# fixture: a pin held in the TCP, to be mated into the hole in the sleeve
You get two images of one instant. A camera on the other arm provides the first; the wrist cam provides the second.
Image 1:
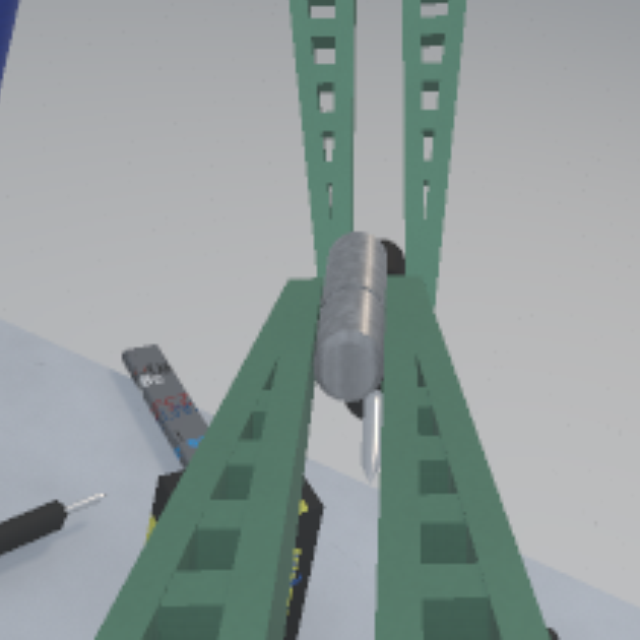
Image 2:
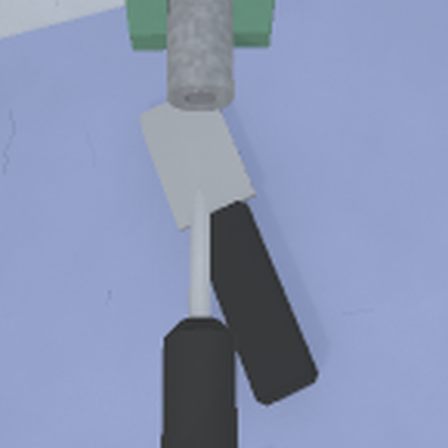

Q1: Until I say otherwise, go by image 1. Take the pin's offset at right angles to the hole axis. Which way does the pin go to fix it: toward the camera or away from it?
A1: Toward the camera, 28.1 mm.
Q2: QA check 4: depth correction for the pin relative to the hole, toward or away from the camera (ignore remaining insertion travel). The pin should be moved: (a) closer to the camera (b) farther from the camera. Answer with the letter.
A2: a
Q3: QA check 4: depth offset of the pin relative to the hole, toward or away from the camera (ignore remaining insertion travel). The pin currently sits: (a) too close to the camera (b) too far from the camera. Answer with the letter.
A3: b
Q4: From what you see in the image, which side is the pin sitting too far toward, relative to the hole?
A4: The right
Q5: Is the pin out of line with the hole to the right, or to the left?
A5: right
